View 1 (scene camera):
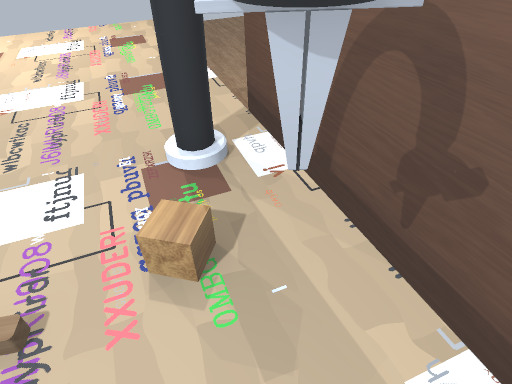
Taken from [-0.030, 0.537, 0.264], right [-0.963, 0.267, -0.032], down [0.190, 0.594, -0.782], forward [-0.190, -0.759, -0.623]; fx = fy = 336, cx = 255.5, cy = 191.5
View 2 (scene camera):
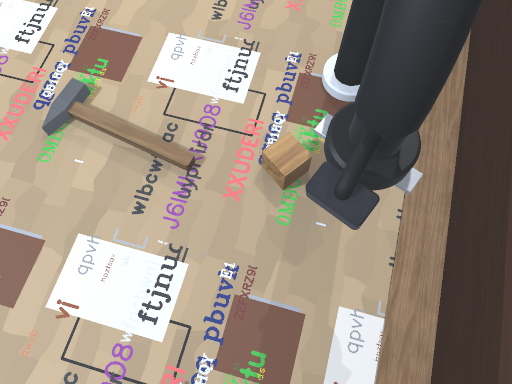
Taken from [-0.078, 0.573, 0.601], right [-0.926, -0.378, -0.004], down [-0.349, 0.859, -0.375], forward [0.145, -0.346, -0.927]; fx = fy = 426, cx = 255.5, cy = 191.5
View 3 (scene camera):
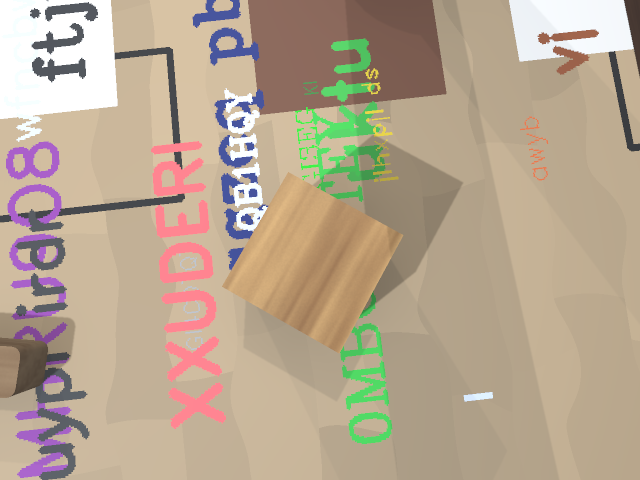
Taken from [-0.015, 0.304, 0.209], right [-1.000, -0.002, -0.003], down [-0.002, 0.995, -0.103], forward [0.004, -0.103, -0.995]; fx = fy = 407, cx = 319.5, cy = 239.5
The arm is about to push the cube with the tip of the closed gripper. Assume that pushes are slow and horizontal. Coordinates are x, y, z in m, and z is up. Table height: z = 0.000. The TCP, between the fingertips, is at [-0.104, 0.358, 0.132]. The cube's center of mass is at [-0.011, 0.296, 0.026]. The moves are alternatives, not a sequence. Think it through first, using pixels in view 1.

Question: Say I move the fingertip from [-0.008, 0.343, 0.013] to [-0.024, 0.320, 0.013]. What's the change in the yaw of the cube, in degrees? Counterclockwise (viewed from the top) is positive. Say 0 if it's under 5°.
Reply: Center of mass: [179, 239]
Path: [183, 288] to [198, 264]
Looking along the push, its line passes 0.025 m right of the center of mass.
Pushing on the right turns it counterclockwise.
Answer: 22

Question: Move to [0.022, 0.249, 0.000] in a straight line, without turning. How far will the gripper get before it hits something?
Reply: Path of the gripper's tip: [296, 166] to [149, 232]
Height above the table: 0.132 m to 0.000 m
After 0.130 m, a finger hits the cube at [189, 217].
Answer: About 0.130 m

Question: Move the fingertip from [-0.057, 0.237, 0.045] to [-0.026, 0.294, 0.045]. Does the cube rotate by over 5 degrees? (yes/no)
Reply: Center of mass: [179, 239]
Path: [213, 181] to [191, 221]
Looking along the push, its line passes 0.012 m left of the center of mass.
Pushing on the left turns it clockwise.
Answer: yes
